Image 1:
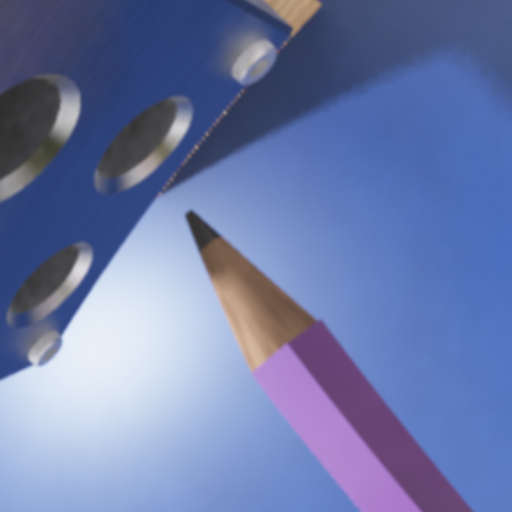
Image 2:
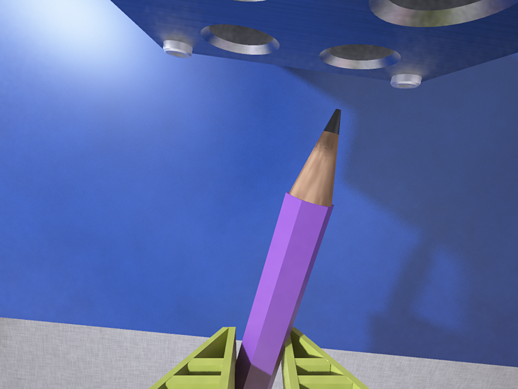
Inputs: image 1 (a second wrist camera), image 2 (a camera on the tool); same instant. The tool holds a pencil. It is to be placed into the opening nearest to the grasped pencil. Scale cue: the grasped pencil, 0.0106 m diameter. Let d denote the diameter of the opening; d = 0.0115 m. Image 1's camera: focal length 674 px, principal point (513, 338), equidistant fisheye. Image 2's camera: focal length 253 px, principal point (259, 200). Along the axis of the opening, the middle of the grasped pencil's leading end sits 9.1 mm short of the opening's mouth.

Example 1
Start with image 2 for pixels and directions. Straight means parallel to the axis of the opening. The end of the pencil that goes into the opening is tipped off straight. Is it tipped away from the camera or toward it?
away
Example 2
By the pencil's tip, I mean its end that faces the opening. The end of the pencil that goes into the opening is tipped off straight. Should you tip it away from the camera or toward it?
toward
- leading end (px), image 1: (188, 212)
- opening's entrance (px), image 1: (144, 146)
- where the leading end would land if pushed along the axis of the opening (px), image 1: (138, 157)
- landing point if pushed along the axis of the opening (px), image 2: (348, 57)
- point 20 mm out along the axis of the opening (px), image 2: (336, 166)
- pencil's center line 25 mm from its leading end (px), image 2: (300, 228)
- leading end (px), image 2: (338, 109)
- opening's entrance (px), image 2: (358, 58)
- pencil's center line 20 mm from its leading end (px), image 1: (295, 360)
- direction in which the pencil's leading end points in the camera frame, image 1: [-0.59, -0.79, -0.15]
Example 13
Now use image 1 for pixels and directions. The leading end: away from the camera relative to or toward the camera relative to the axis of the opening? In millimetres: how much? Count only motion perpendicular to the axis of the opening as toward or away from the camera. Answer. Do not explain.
1 mm away
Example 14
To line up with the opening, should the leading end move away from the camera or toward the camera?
toward
